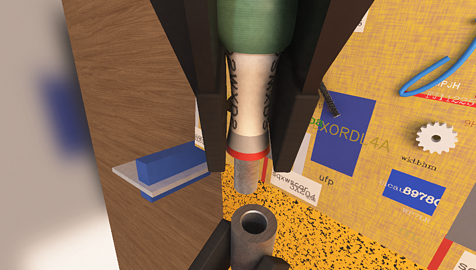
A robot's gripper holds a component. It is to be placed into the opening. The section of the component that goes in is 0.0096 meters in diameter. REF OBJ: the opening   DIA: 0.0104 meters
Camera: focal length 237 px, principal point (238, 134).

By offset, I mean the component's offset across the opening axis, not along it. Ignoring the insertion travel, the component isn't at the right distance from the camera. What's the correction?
Bring it closer to the camera.
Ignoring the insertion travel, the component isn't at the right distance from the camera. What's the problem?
It's too far from the camera.
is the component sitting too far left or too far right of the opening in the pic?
too far left
